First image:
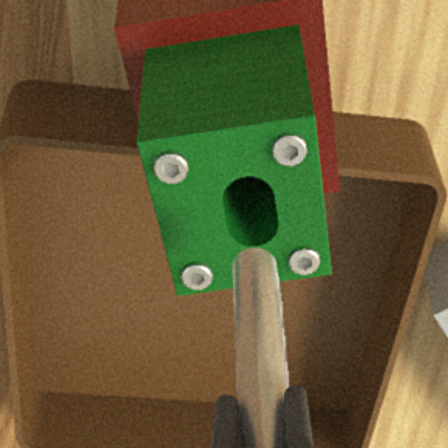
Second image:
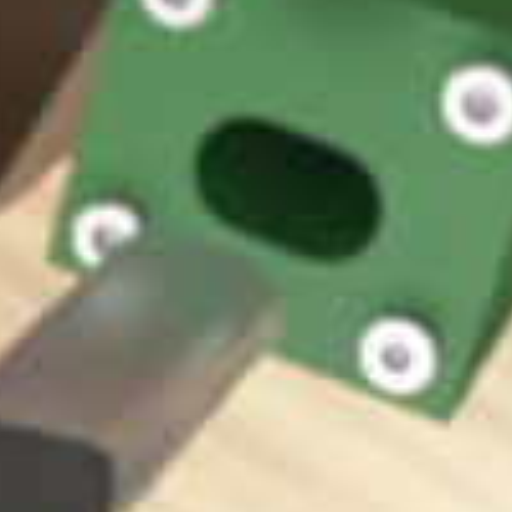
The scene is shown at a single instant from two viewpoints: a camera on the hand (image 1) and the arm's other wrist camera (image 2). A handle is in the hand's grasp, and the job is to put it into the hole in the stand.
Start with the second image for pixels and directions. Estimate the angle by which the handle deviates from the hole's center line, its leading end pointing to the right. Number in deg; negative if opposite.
0

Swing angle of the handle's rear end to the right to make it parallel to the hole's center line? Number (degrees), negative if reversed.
0

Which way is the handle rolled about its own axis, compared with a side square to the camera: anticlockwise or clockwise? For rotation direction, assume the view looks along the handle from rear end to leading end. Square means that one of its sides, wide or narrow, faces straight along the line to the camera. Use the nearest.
anticlockwise

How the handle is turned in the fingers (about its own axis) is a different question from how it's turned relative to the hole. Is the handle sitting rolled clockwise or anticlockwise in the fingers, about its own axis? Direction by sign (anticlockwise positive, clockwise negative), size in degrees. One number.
0
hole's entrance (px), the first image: [251, 212]
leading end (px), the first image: [256, 266]
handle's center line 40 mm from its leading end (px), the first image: [265, 417]
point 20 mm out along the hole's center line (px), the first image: [255, 272]
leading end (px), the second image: [212, 273]
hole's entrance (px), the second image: [286, 189]
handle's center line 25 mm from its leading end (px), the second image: [89, 405]
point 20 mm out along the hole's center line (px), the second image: [204, 278]
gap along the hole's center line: 18.3 mm
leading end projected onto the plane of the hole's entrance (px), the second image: [286, 192]
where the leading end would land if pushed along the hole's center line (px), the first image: [252, 212]

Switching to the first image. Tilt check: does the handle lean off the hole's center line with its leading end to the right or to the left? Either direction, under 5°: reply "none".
none
